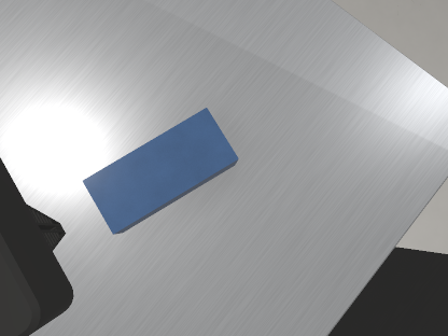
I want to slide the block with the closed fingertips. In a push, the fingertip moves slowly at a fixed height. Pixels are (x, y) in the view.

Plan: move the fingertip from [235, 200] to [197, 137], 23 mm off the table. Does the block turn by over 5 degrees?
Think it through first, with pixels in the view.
In the view, it goes mostly up.
The center of mass is at [163, 172].
The push's line passes right of the center of mass.
Pushing up, right of the center of mass, turns it counterclockwise.
Answer: Yes
